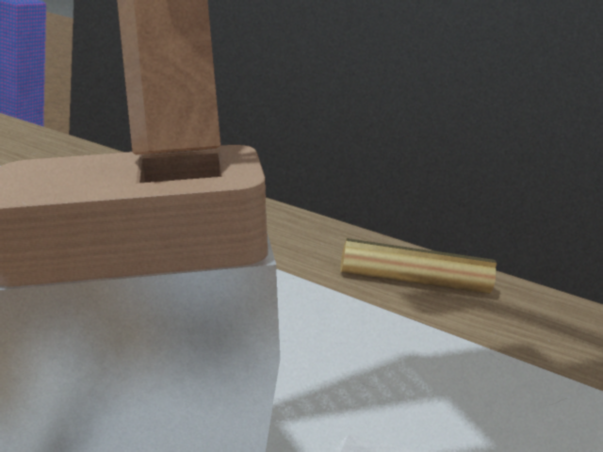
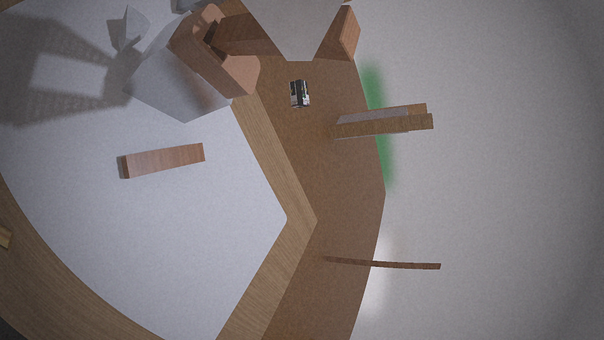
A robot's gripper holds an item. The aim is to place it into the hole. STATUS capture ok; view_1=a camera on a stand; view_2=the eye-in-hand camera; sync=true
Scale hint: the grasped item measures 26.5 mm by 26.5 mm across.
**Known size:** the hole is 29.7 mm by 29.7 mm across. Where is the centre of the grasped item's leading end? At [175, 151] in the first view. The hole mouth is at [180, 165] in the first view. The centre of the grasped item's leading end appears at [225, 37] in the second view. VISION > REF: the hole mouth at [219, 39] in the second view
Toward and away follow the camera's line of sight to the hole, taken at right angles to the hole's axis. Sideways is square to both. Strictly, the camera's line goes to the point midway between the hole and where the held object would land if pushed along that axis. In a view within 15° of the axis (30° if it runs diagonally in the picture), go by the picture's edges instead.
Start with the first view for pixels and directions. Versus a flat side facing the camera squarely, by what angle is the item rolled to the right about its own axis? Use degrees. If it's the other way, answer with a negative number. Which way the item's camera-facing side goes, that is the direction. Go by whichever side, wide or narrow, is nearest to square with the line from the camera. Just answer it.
15
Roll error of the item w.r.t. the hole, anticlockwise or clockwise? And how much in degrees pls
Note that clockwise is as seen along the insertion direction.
Anticlockwise, 16 deg
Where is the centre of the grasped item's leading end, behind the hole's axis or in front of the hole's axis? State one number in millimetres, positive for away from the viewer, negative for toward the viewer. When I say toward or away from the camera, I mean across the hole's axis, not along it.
-1
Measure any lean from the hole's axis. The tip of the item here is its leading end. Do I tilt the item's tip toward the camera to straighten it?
No.
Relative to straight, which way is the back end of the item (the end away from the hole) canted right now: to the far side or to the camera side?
Far side
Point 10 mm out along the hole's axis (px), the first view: [177, 140]
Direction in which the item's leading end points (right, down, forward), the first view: [0.08, 0.99, 0.10]
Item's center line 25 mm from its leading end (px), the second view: [245, 35]
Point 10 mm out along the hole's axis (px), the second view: [227, 36]
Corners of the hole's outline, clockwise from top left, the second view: [215, 18], [232, 39], [223, 61], [203, 39]
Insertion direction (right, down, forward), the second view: [-0.93, 0.00, 0.36]
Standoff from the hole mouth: 6 mm
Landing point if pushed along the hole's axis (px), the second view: [220, 39]
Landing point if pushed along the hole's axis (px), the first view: [177, 167]
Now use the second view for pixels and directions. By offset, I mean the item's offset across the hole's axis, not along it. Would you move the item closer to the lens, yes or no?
Yes
